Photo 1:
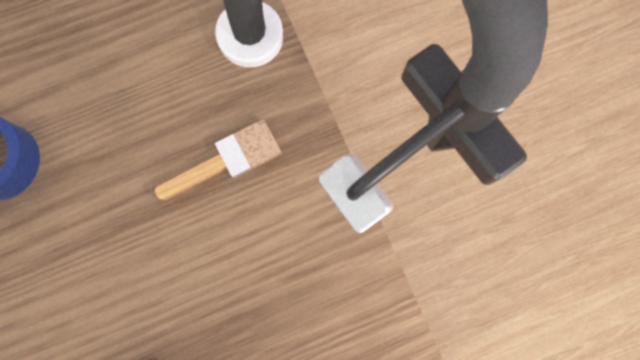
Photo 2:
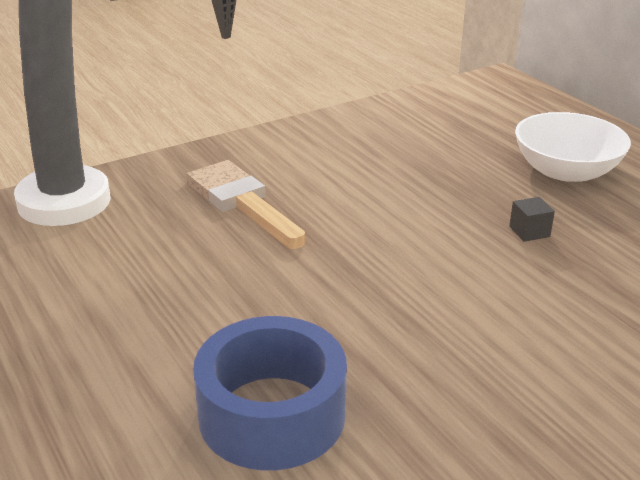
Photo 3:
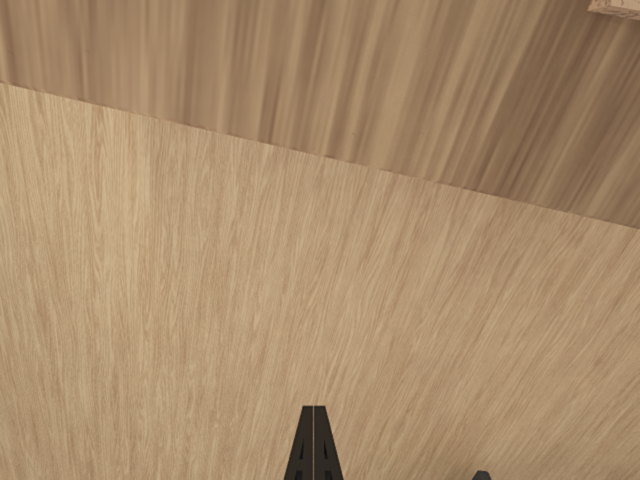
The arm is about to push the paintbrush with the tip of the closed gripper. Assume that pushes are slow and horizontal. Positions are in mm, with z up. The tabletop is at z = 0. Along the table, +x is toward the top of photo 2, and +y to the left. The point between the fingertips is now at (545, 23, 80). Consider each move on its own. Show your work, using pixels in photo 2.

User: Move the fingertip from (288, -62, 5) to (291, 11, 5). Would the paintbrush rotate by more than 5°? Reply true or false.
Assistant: Center of mass: (241, 197)
Path: (292, 202) to (219, 200)
Looking along the push, its line passes 7 mm left of the center of mass.
Pushing on the left turns it clockwise.
Answer: true

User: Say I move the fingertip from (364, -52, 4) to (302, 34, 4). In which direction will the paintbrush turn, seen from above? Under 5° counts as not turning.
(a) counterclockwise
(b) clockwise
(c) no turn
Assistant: Center of mass: (241, 197)
Path: (285, 166) to (197, 196)
Looking along the push, its line passes 30 mm right of the center of mass.
Pushing on the right turns it counterclockwise.
Answer: a
